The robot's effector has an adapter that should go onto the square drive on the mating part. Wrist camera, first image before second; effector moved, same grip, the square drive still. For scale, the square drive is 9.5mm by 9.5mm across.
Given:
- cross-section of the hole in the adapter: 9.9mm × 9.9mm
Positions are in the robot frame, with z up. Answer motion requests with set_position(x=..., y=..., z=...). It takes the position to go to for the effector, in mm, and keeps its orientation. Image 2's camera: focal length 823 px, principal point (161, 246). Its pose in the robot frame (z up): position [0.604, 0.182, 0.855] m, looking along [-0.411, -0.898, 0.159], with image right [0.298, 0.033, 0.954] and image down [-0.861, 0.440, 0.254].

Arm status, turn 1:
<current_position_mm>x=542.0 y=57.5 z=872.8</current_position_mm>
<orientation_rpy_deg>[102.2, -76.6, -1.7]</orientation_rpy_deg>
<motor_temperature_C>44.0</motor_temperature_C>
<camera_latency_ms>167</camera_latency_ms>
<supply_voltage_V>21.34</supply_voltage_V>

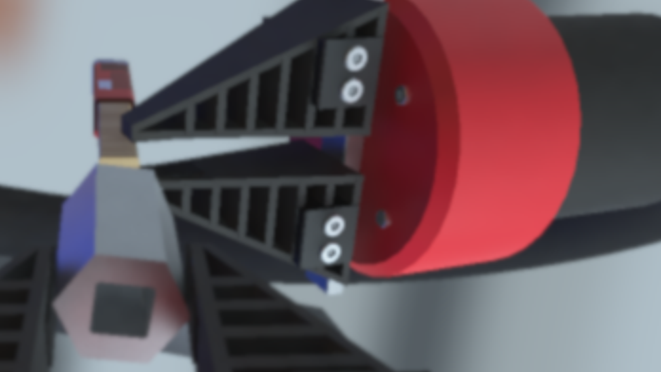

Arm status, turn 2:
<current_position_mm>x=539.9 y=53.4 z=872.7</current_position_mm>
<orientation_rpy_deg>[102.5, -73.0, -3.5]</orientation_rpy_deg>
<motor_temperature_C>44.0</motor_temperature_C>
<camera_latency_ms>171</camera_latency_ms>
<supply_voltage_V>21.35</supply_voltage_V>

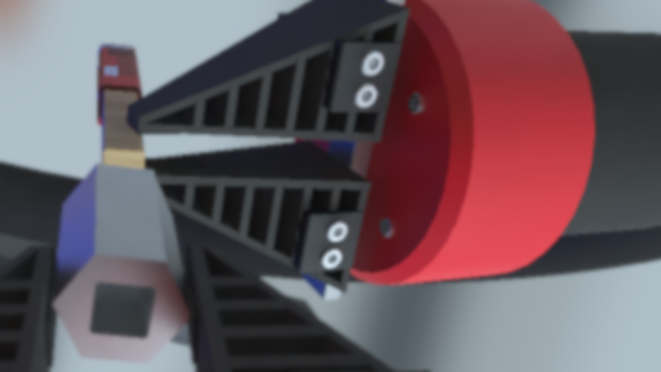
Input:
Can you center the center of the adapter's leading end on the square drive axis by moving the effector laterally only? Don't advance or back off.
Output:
set_position(x=540.1, y=53.3, z=874.3)
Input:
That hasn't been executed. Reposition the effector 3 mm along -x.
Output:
set_position(x=536.9, y=53.4, z=872.7)
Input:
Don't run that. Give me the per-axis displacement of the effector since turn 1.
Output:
x=-2.1 y=-4.1 z=-0.1
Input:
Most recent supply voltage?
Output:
21.35 V
